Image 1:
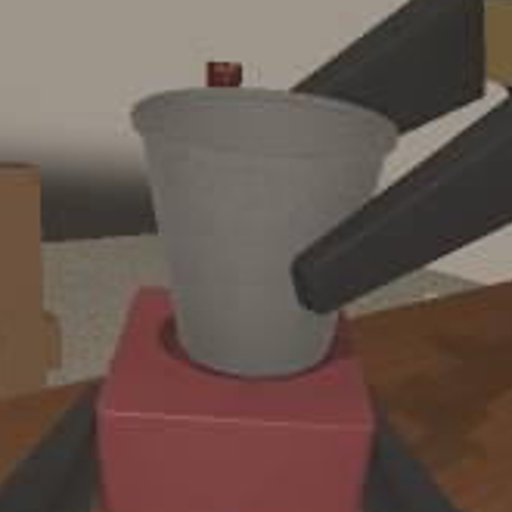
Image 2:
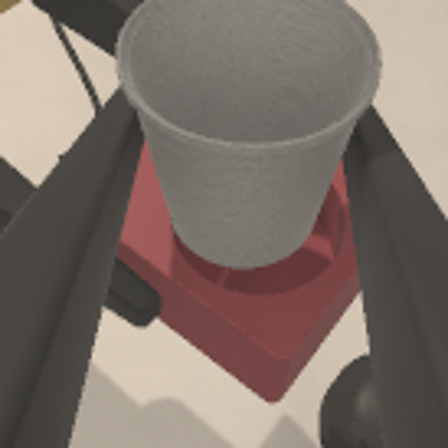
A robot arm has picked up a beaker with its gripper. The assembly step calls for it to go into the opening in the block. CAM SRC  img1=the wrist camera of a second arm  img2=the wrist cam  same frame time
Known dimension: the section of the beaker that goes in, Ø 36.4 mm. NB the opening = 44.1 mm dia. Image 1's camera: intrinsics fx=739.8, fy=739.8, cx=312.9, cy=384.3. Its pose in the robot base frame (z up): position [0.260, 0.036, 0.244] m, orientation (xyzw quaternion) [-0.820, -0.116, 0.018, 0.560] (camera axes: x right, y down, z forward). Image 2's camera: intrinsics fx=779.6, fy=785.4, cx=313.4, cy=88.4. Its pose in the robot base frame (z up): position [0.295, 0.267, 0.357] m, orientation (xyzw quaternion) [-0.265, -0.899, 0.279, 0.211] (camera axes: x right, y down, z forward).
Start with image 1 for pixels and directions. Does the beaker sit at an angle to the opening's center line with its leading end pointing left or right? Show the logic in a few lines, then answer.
Leading end at (255, 336)
50 mm back along its center line: (266, 126)
If it were straight, that would be at (274, 123)
The difference has a component of 7.2 px left
At about 4.81 px/mm, that's 7.2 / 4.81 = 1.5 mm
Its rear end leans asin(1.5 / 50) = 2° that way, so its leading end points right
=> Right
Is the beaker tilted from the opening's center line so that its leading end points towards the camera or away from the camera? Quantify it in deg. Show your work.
If it were straight, the beaker would be seen about 65° from end-on
It's seen about 60° from end-on
Its rear end leans 65 - 60 = 5° towards the camera, so its leading end points away from the camera
=> 5 degrees away
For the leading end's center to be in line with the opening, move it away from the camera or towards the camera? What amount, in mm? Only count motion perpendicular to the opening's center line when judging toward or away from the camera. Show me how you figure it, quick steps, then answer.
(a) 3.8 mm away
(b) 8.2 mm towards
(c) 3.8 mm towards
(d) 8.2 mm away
Image 1: leading end at (255, 336), opening at (248, 337)
Image 2: leading end at (243, 205), opening at (259, 214)
Let g be the gap along the axis, d the offset away from image 1's camera, and s the offset to the right in image 1
s ≈ 1.7 mm
In image 1 it looks 0.3 mm out along the axis: 0.9 g + 0.43 d = 0.3
In image 2 it looks -4.1 mm across the axis (right is positive): 0.84 d - 0.54 s = -4.1
Solving: g = 2.1 mm, d = -3.8 mm
=> a
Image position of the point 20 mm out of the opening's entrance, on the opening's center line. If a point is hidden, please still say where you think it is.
(254, 260)
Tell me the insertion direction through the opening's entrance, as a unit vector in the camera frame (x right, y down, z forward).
[-0.12, 0.87, 0.48]
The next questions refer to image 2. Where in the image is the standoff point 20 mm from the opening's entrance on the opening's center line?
(265, 167)
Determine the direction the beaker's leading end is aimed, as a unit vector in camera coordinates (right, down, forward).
[-0.09, 0.72, 0.68]
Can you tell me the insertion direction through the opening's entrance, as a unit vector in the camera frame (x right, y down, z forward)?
[-0.13, 0.67, 0.73]
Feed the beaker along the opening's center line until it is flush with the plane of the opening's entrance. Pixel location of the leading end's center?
(243, 210)
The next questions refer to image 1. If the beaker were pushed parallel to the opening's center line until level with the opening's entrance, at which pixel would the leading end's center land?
(254, 344)
